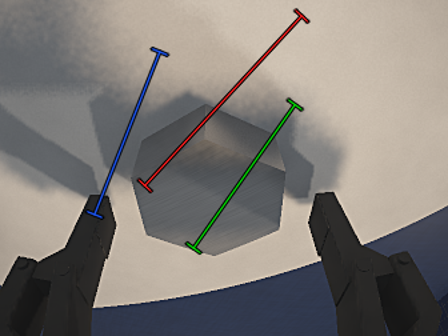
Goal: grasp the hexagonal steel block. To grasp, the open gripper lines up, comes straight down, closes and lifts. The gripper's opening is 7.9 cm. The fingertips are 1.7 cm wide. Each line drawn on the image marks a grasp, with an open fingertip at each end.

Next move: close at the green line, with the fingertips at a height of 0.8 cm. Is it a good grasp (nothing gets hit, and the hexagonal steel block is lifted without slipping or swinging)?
Yes
